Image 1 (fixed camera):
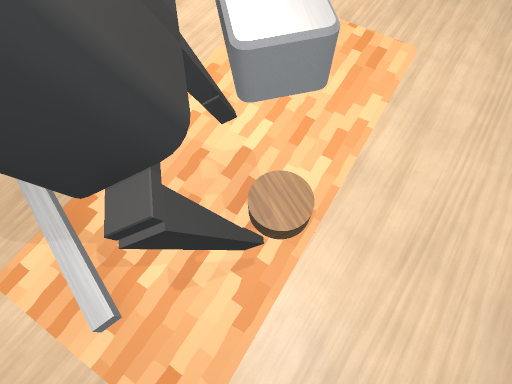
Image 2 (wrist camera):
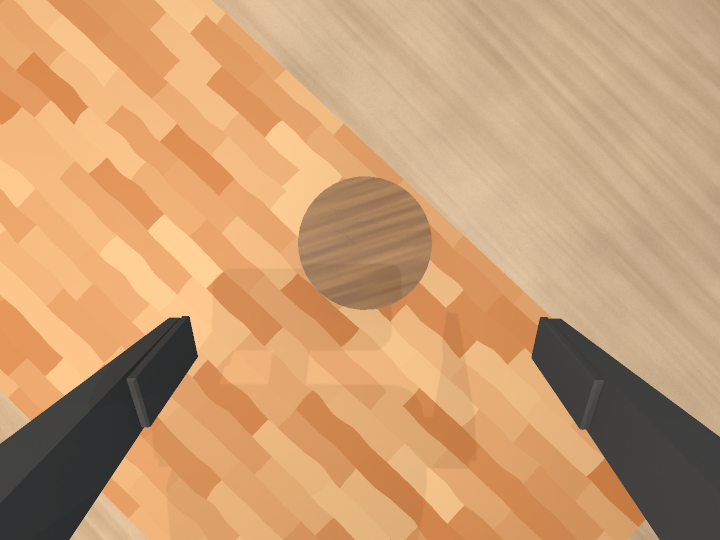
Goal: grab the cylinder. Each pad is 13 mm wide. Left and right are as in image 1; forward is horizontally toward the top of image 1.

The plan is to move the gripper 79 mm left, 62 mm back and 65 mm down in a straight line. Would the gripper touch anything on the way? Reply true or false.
false
